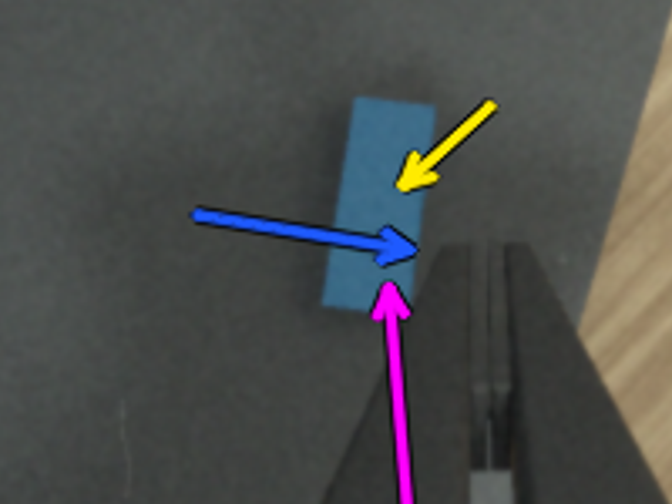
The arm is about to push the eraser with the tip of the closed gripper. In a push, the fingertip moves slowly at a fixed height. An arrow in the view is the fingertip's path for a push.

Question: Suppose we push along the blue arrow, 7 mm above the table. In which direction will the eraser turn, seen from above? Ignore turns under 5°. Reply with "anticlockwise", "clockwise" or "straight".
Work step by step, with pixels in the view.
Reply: The push goes from (197, 215) to (410, 250).
In the view, it goes mostly right.
The center of mass is at (381, 204).
The push's line passes below the center of mass.
Pushing right, below the center of mass, turns it counterclockwise.
Answer: anticlockwise
